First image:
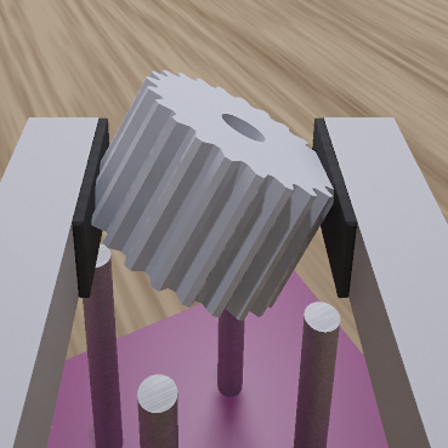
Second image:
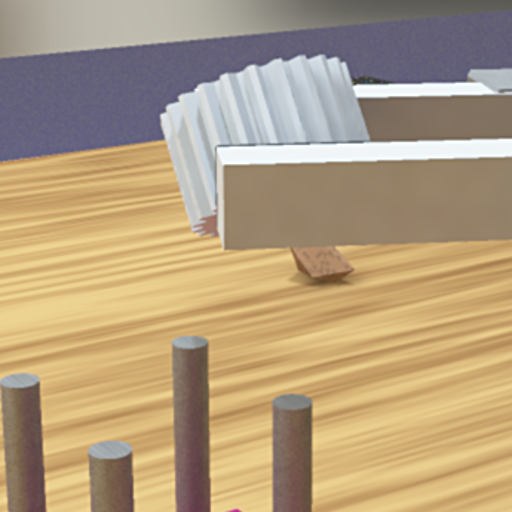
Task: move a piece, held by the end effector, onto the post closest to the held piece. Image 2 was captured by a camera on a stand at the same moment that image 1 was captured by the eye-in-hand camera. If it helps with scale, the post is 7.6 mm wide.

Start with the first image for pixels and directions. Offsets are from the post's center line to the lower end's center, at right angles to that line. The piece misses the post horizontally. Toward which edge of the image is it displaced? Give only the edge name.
right

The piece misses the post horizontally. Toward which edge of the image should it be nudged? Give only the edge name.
left

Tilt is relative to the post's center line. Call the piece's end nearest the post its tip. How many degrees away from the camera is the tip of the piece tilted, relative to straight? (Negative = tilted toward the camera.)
-13°

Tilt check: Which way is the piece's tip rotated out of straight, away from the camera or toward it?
The tip is rotated 13° toward the camera.

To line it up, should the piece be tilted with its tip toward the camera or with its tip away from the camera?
Tilt it 13° with its tip away from the camera.

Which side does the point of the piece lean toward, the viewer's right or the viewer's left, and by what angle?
The viewer's left, 29°

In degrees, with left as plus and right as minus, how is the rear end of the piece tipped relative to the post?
-29°
